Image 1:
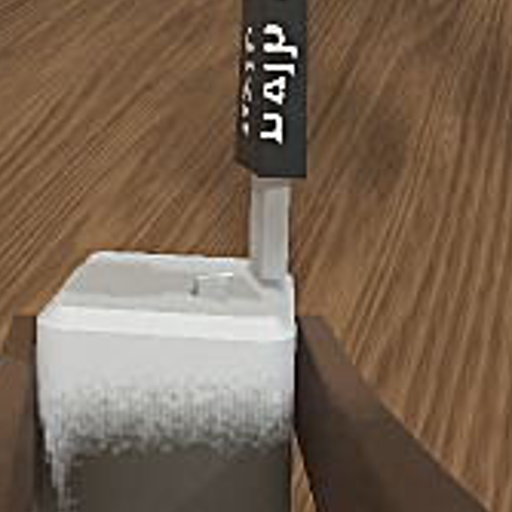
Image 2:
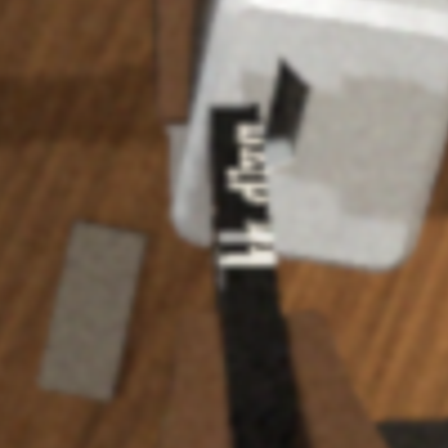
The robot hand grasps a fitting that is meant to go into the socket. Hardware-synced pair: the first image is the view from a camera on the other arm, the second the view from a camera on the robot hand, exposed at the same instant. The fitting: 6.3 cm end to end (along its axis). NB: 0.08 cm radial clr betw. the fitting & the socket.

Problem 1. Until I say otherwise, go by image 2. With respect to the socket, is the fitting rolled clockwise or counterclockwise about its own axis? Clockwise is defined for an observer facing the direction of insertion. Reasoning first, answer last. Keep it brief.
Across its tip, its midline runs from (219, 120) to (240, 119)
Matched to the socket, that would run from (219, 118) to (240, 121)
So it's rolled about 12° counterclockwise
=> counterclockwise
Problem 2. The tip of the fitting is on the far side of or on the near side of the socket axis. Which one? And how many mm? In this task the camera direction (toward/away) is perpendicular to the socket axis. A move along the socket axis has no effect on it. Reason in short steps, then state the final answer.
Image 2: tip at (229, 120), socket at (284, 120)
Image 1: tip at (265, 271), socket at (211, 286)
Let g be the gap along the axis, d the offset away from image 2's camera, and s the offset to the right in image 2
s ≈ -6.4 mm
In image 2 it looks -1.2 mm out along the axis: 0.47 g + 0.88 d + 0.03 s = -1.2
In image 1 it looks 2.2 mm out along the axis: 0.97 g + 0.22 d - 0.06 s = 2.2
Solving: g = 2.4 mm, d = -2.4 mm
=> near side, 2.4 mm
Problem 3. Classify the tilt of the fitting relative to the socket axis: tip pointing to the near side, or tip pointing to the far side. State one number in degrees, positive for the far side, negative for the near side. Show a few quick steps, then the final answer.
Tip at (229, 120)
50 mm back along its center line: (253, 391)
If it were straight, that would be at (258, 380)
The difference has a component of 9.9 px to the far side
At about 9.23 px/mm, that's 9.9 / 9.23 = 1.1 mm
Its tail end leans asin(1.1 / 50) = 1° that way, so its tip points to the near side
=> -1
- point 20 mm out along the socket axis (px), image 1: (215, 132)
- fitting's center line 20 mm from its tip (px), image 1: (270, 115)
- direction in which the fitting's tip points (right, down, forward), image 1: [-0.03, 1.00, 0.00]
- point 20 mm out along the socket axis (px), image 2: (299, 207)
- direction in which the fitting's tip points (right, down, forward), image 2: [-0.01, -0.37, 0.93]
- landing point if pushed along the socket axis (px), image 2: (228, 110)
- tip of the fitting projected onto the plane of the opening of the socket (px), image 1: (265, 289)
